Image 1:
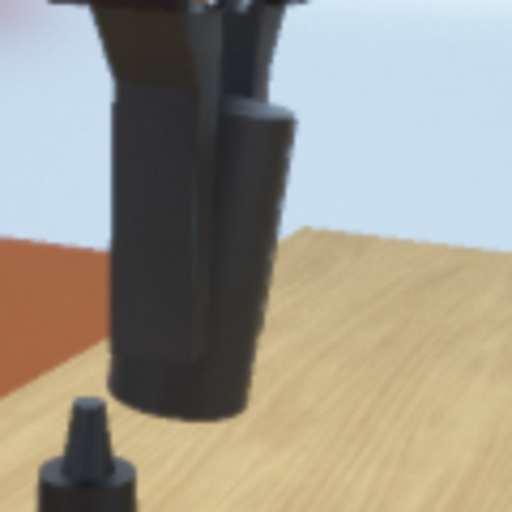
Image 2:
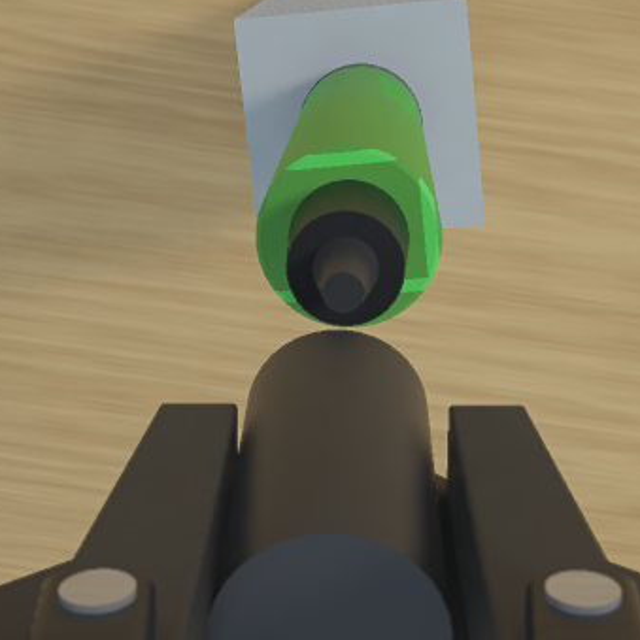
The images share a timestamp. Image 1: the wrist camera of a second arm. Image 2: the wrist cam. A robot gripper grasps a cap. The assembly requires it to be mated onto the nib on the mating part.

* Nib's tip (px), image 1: (89, 401)
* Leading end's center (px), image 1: (177, 396)
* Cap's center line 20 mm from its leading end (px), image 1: (201, 239)
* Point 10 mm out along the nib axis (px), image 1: (91, 324)
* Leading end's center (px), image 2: (337, 411)
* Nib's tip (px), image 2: (343, 292)
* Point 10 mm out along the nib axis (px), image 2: (340, 322)
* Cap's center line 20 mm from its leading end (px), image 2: (333, 520)
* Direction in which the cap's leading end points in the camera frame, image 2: [-0.01, -0.28, 0.96]
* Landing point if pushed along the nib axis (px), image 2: (338, 404)
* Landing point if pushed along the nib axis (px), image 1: (176, 413)

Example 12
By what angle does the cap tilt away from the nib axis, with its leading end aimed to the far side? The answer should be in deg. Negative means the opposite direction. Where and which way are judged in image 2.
-6

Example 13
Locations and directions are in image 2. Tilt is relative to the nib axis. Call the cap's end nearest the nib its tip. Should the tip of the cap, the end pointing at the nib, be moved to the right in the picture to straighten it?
Yes

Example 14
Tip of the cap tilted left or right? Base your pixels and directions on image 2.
Left

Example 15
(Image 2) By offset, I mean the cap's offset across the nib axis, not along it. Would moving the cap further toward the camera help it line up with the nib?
Yes

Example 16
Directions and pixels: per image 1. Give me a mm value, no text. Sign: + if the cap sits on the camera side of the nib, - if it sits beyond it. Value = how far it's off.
4

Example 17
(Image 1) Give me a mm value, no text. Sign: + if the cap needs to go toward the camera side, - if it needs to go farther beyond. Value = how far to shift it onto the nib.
-4

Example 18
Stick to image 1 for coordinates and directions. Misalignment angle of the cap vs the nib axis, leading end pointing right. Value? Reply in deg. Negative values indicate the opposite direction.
-6

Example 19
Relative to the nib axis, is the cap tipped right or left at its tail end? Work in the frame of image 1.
Right
